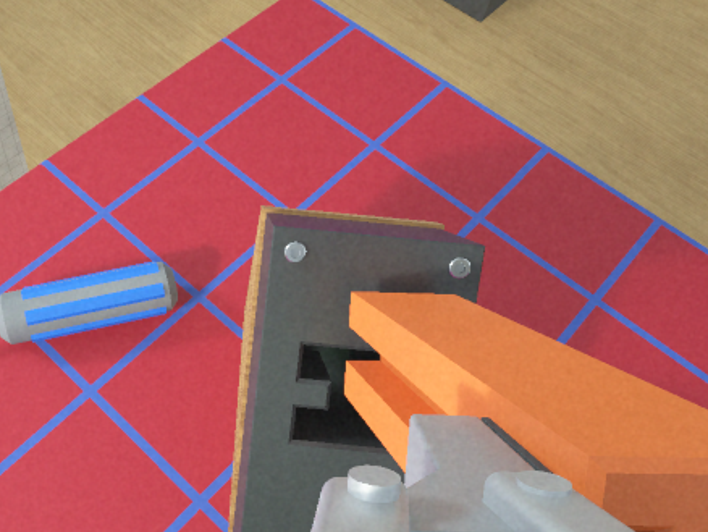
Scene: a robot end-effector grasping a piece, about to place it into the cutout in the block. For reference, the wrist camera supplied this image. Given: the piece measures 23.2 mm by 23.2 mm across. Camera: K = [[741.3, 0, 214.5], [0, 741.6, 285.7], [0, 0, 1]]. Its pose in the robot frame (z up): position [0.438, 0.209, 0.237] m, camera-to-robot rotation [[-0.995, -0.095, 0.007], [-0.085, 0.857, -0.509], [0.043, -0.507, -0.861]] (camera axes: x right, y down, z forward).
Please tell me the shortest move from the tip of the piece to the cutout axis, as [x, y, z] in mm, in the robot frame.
[7.8, 12.5, -10.8]
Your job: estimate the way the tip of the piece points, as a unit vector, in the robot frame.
[0.09, -0.64, -0.77]
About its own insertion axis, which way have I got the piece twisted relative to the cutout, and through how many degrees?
Counterclockwise, through 3 degrees.
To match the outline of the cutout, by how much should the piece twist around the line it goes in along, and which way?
Clockwise, 3°.
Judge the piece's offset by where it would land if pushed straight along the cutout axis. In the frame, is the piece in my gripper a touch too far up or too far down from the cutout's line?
up
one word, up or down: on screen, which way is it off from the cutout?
up
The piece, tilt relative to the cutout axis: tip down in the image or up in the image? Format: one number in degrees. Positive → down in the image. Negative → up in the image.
1
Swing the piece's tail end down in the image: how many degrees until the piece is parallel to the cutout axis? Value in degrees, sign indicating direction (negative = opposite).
1
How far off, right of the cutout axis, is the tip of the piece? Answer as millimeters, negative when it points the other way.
9.3
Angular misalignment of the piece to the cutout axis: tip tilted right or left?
left
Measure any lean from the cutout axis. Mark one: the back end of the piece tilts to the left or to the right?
right
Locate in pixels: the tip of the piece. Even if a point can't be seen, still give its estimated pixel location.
[397, 343]
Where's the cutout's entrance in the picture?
[348, 398]
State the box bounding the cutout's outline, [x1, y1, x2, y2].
[293, 345, 403, 450]
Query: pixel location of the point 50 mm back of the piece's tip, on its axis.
[495, 419]
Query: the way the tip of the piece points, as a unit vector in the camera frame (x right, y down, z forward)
[-0.07, -0.16, 0.98]
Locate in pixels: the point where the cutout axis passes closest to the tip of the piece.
[353, 409]
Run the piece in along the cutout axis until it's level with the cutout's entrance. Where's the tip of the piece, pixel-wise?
[390, 334]
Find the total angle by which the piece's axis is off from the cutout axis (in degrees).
5°
